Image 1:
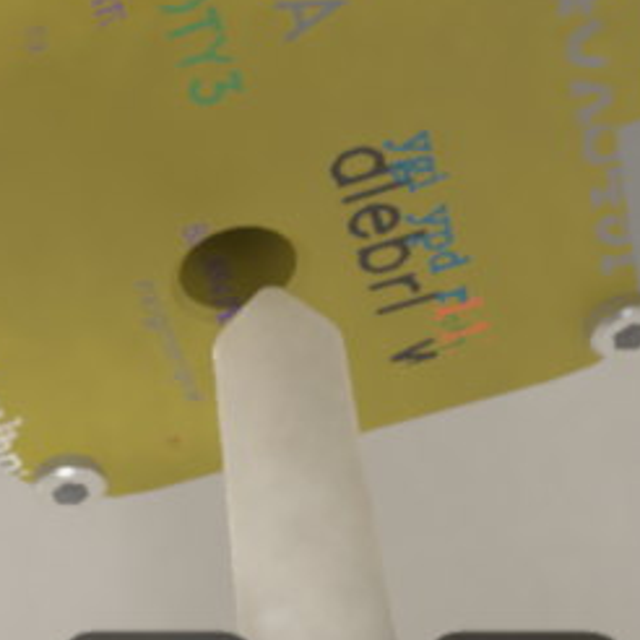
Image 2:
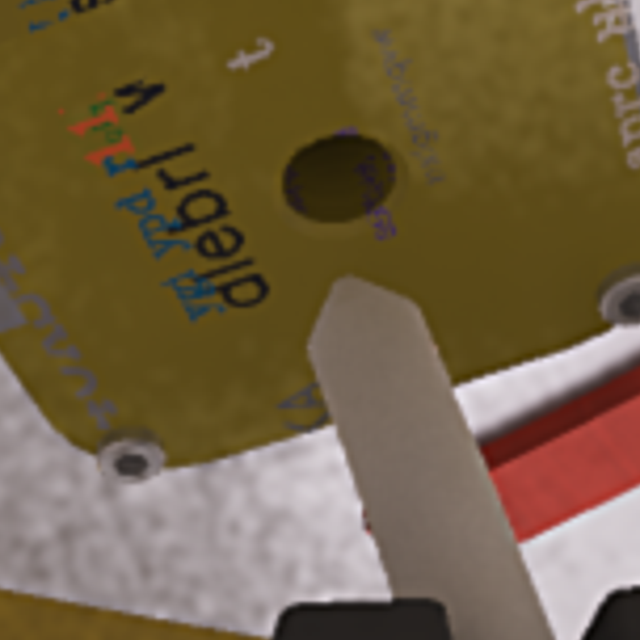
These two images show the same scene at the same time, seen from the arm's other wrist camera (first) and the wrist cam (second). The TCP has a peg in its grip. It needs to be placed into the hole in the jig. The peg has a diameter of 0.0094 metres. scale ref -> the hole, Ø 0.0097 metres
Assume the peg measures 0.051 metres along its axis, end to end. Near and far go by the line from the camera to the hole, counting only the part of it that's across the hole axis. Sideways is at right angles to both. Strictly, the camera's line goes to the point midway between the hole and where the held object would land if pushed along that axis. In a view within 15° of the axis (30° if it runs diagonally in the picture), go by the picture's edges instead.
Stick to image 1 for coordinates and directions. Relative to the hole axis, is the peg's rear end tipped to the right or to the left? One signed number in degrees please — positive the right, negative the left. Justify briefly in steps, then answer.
Tip at [271, 297]
20 mm back along its center line: [299, 506]
If it were straight, that would be at [337, 508]
The difference has a component of 36.2 px to the left
At about 15.27 px/mm, that's 36.2 / 15.27 = 2.4 mm
Its rear end leans asin(2.4 / 20) = 7° that way, so its tip points to the right
So: -7
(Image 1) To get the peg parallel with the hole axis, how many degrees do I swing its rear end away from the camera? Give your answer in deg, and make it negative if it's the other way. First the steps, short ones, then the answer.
Tip at [271, 297]
20 mm back along its center line: [299, 506]
If it were straight, that would be at [337, 508]
The difference has a component of 9.0 px nearer to the camera
At about 8.76 px/mm, that's 9.0 / 8.76 = 1.0 mm
Its rear end leans asin(1.0 / 20) = 3° that way, so its tip points further from the camera
So: 3
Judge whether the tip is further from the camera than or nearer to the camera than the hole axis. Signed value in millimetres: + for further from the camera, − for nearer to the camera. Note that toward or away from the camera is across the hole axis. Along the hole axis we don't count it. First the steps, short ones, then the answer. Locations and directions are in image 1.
Image 1: tip at [271, 297], hole at [240, 276]
Image 2: tip at [346, 286], hole at [341, 187]
Let g be the gap along the axis, d the offset away from image 1's camera, and s the offset to the right in image 1
s ≈ 1.8 mm
In image 1 it looks 2.2 mm out along the axis: 0.73 g + 0.69 d - 0.01 s = 2.2
In image 2 it looks 7.9 mm out along the axis: 0.67 g - 0.74 d + 0.06 s = 7.9
Solving: g = 7.0 mm, d = -4.2 mm
So: -4.2
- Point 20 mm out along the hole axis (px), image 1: [298, 469]
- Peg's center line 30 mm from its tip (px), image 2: [463, 592]
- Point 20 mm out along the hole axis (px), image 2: [382, 367]
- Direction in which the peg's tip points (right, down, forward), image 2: [-0.14, -0.66, 0.74]
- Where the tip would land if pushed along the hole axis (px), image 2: [333, 228]
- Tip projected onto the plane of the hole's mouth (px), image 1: [251, 236]
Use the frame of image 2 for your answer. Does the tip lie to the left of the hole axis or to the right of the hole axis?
Left
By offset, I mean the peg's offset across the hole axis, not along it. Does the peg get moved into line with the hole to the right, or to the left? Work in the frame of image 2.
right
